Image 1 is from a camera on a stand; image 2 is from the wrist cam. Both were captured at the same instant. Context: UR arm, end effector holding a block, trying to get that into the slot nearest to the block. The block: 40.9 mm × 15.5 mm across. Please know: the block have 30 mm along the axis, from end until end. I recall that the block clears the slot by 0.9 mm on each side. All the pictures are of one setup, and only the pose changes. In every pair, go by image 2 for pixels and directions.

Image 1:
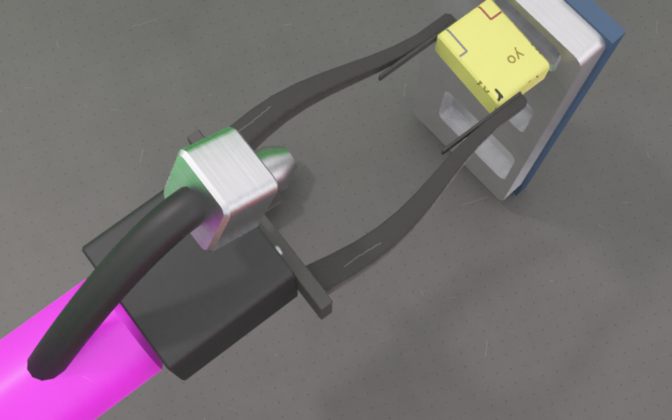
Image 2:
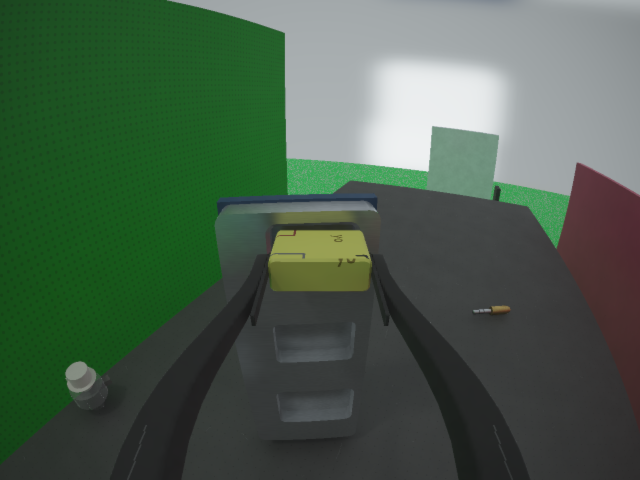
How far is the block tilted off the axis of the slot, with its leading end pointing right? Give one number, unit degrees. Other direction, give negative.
4.4
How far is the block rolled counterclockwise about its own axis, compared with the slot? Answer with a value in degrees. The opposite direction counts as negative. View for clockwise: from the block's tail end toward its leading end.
0.0
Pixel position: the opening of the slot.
x=313, y=243

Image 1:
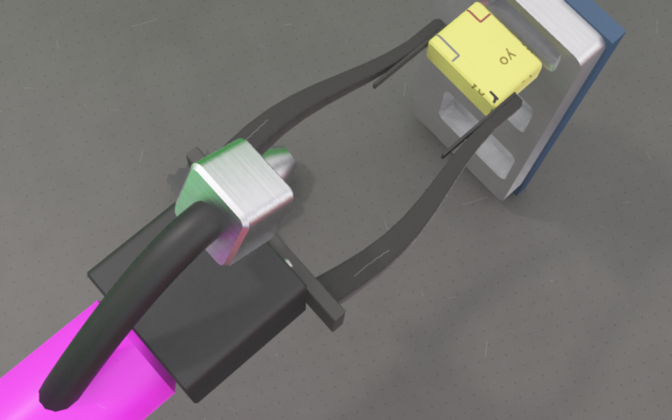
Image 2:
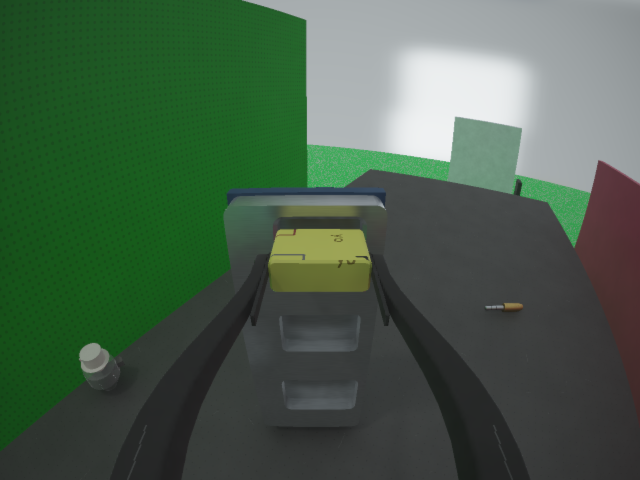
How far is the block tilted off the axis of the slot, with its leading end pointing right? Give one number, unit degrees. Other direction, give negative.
0.3
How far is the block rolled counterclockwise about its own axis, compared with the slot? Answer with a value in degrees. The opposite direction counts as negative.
0.0
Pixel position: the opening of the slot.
x=319, y=236
